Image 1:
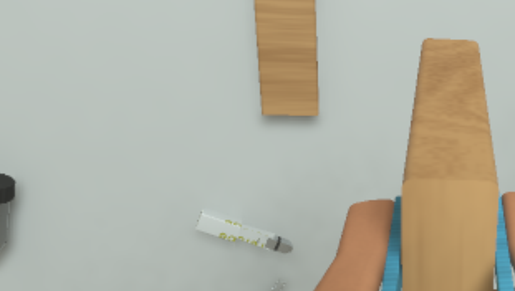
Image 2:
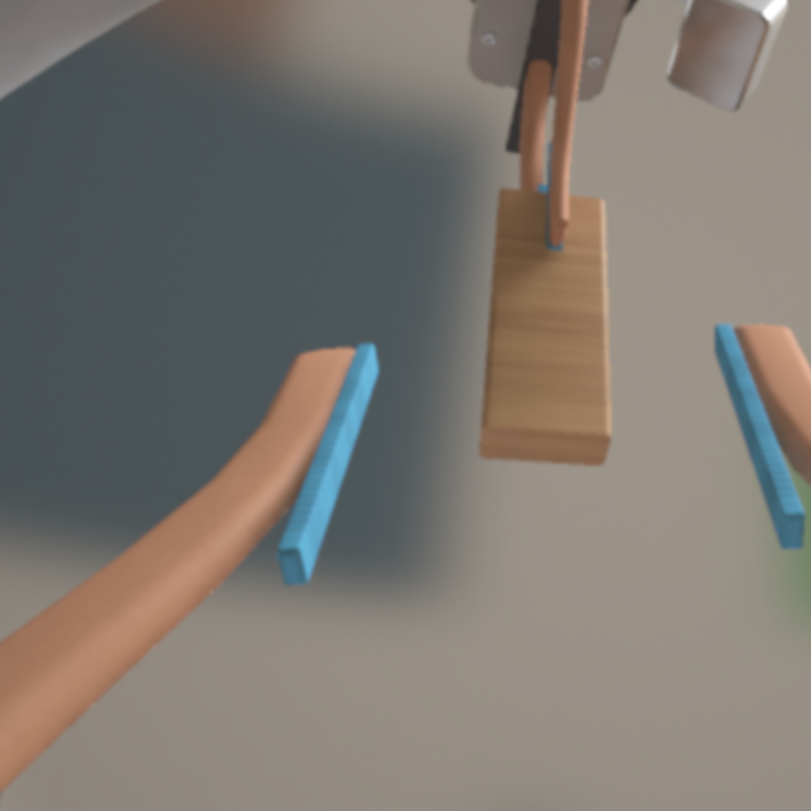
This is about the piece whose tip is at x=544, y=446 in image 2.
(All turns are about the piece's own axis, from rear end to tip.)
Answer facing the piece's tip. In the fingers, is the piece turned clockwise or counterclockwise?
Counterclockwise
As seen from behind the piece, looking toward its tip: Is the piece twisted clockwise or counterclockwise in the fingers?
Clockwise
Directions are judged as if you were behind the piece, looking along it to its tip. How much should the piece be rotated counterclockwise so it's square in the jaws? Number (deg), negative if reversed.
5
